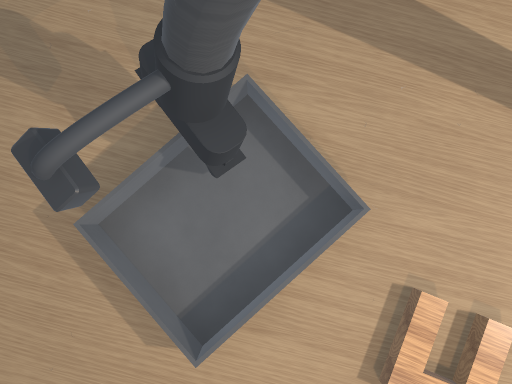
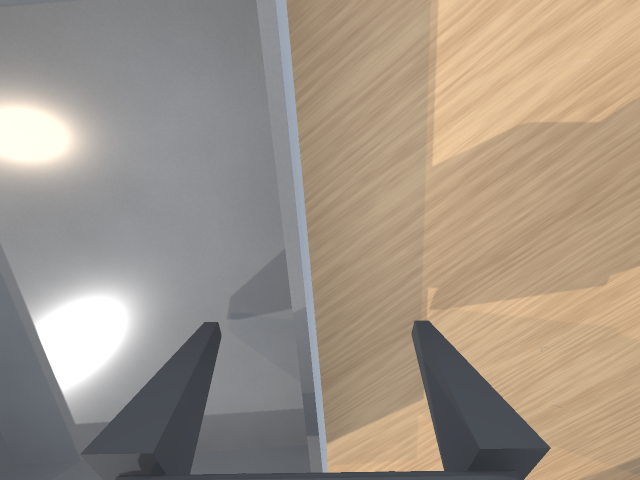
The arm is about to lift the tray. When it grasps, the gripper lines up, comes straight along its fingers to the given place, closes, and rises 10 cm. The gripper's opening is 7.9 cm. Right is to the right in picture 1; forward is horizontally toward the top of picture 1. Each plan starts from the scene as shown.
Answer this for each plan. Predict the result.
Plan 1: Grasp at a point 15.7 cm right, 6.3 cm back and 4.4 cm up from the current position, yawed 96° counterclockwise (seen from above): The fingers miss it, and close on air.
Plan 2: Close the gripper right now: It's held firmly, and lifts cleanly.
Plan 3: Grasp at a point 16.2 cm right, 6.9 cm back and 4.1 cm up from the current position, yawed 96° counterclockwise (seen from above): The fingers miss it, and close on air.
